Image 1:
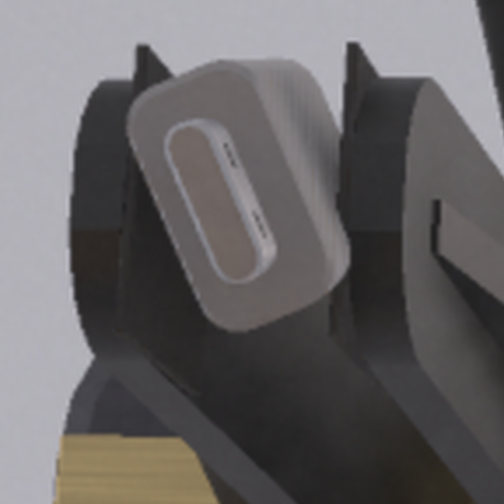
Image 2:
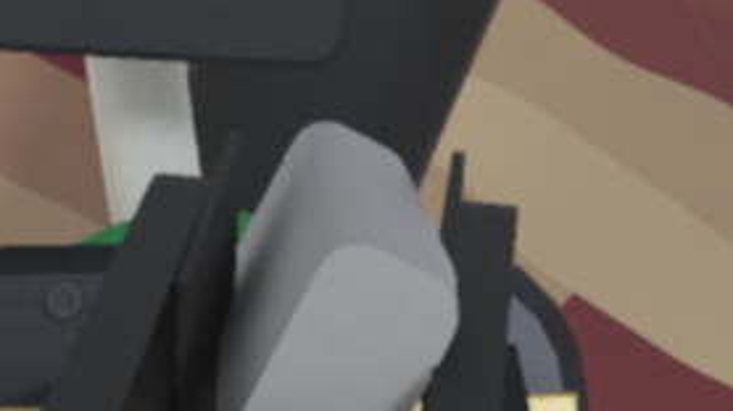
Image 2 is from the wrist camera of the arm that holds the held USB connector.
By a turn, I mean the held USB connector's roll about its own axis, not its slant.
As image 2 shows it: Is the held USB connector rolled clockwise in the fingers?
yes
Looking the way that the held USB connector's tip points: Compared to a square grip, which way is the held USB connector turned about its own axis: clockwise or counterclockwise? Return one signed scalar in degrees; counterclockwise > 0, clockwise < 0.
-23
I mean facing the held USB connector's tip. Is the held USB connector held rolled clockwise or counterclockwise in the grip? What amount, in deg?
counterclockwise, 23 deg
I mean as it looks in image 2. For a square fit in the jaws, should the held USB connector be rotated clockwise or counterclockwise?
counterclockwise
